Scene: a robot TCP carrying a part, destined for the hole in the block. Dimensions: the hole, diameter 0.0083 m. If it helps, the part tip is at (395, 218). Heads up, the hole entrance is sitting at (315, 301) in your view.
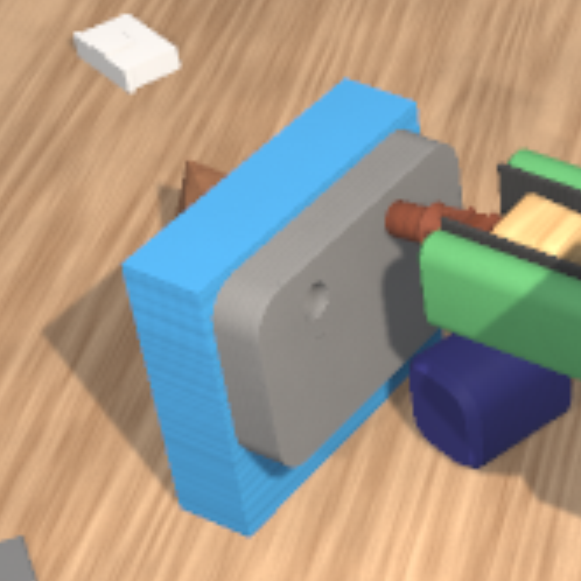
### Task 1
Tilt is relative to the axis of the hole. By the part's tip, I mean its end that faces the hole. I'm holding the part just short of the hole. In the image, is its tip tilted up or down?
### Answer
Down
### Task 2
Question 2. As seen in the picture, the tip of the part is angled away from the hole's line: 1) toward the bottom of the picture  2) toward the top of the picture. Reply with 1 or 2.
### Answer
1
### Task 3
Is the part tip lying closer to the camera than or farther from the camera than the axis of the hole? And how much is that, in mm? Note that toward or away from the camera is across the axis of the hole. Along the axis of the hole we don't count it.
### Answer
17.8 mm farther
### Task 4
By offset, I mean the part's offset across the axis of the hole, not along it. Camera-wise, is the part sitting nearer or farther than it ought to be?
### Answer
farther
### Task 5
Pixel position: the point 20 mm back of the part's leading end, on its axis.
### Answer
(474, 237)
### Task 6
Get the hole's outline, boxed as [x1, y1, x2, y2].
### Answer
[303, 282, 327, 320]
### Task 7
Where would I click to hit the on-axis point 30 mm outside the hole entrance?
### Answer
(438, 348)
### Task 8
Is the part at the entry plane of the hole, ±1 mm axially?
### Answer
Yes
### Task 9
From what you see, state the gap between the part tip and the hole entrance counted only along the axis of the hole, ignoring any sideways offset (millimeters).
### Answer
0.6
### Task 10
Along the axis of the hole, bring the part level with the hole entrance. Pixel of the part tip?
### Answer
(393, 217)
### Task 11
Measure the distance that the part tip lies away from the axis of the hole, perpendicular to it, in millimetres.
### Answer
28.4
